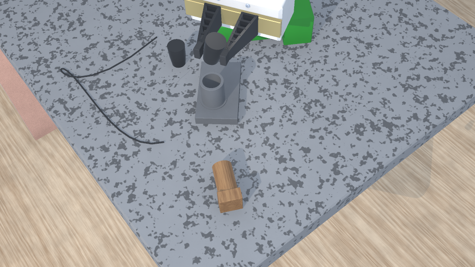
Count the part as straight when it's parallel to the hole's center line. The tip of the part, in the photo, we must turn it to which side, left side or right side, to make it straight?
right
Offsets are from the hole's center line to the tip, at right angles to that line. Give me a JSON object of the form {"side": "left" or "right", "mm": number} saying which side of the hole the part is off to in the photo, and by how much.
{"side": "right", "mm": 2}
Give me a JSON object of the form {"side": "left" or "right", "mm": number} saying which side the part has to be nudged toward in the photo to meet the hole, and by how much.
{"side": "left", "mm": 2}
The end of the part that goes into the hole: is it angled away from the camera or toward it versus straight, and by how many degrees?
Away from the camera, 9°
